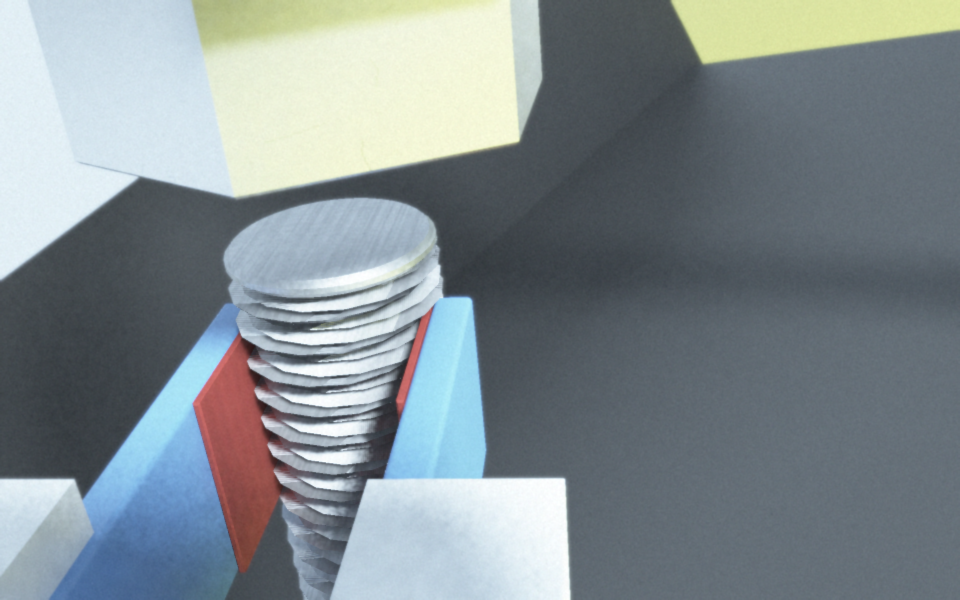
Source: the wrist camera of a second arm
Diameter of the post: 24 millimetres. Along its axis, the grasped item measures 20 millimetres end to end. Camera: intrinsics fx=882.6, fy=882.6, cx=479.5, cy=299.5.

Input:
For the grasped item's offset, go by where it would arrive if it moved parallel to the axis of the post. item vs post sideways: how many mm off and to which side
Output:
2 mm, right
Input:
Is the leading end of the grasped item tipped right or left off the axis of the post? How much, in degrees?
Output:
0°
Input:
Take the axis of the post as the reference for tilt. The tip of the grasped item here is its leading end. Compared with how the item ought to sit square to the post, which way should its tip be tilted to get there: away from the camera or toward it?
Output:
Away from the camera
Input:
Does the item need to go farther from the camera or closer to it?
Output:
Farther from the camera, by 8 mm.
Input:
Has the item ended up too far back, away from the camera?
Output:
No
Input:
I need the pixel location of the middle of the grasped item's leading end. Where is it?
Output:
[327, 119]
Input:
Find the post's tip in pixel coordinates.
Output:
[329, 235]
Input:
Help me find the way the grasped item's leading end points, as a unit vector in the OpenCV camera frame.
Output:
[0.09, 0.90, 0.43]
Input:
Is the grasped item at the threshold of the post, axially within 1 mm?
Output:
No
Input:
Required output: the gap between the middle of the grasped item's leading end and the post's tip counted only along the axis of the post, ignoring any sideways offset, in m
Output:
0.015
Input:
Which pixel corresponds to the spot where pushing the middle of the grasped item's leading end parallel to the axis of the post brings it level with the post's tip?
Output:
[350, 262]
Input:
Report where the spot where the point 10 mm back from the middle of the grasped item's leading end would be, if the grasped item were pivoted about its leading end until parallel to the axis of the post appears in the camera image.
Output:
[309, 9]
